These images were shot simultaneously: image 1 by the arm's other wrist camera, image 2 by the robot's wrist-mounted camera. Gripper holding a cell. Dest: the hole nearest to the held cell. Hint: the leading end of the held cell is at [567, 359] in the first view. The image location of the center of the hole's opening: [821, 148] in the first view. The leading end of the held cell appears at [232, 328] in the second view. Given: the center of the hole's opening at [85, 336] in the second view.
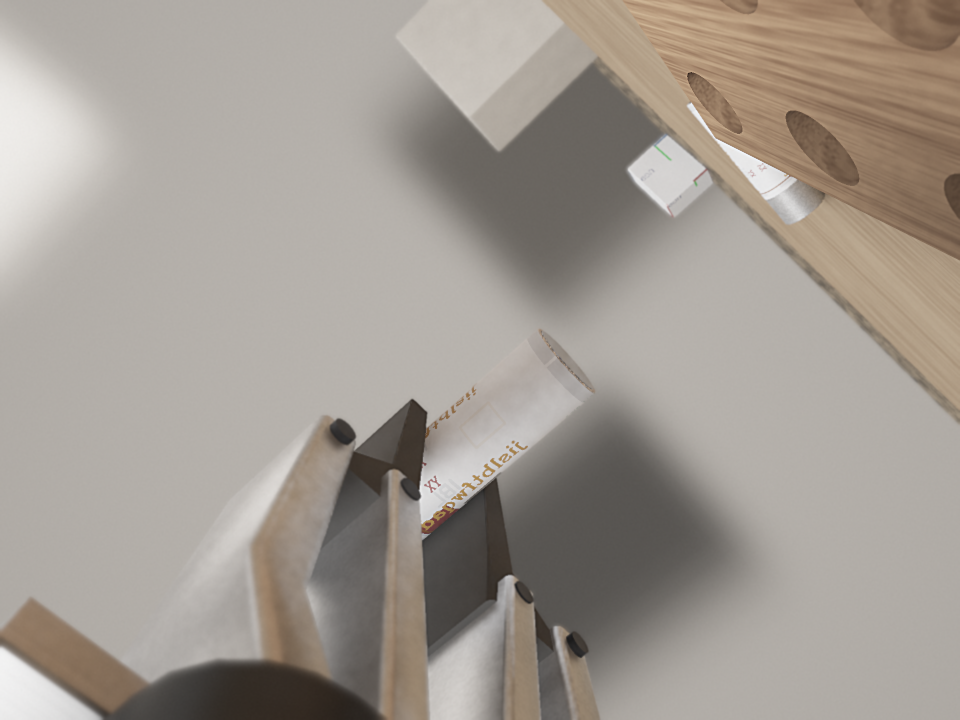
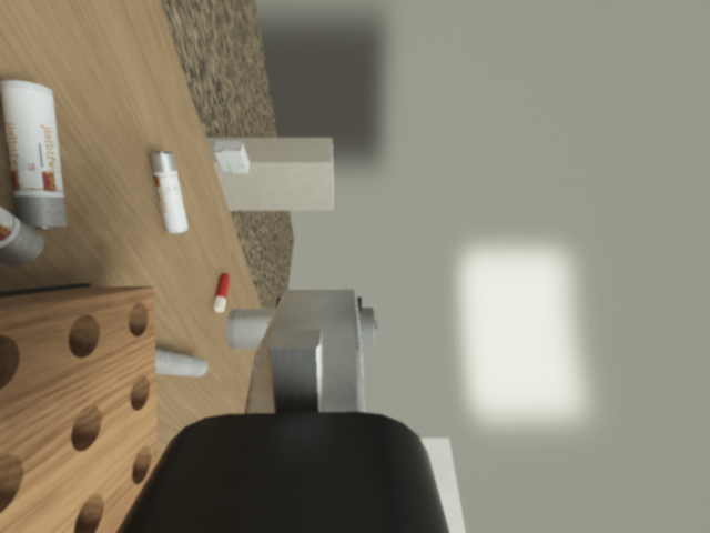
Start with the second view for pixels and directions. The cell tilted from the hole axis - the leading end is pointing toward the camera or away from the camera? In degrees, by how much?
0 deg
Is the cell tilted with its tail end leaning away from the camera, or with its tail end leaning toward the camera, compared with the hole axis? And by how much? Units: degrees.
0 deg
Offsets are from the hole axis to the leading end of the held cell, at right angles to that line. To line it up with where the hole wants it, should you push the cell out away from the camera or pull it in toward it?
Pull in
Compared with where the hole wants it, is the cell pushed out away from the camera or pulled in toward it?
Pushed out
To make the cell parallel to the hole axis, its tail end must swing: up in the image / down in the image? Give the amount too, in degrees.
0 deg
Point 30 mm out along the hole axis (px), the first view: [696, 257]
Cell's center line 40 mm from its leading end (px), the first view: [432, 477]
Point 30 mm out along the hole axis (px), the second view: [153, 335]
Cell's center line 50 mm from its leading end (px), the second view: [341, 327]
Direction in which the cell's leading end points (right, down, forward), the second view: [-1.00, 0.01, -0.03]
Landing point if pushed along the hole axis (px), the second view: [92, 330]
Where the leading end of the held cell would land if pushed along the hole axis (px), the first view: [809, 148]
